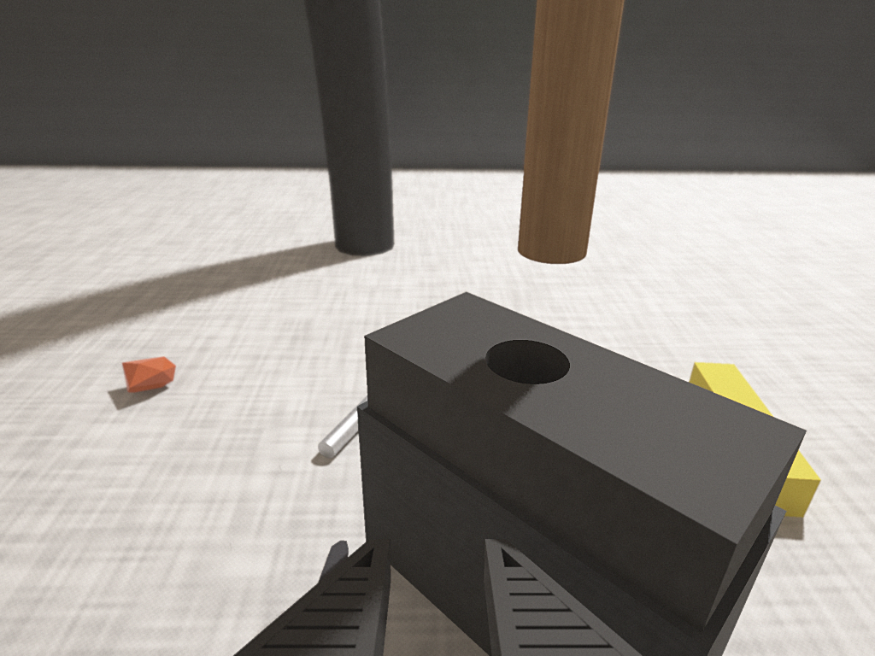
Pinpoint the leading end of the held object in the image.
(551, 250)
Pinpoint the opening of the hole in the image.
(527, 360)
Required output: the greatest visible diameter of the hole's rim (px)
85 px
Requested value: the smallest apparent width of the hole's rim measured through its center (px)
43 px
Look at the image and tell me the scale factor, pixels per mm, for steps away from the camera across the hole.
2.0
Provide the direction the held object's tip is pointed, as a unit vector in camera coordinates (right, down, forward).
[0.00, 0.87, 0.50]
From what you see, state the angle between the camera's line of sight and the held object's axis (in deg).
68 degrees
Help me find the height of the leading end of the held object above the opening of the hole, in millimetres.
27.0 mm
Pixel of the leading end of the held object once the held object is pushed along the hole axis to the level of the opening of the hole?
(540, 342)
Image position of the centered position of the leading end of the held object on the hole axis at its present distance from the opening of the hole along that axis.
(537, 265)
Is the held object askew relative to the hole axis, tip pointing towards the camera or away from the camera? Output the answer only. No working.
away
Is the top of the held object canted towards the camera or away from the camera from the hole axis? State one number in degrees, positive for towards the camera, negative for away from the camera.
+2
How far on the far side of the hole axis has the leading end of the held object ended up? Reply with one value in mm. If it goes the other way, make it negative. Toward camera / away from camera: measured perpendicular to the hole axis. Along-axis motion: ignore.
+10.8
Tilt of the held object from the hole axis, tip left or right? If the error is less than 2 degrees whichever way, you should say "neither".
neither
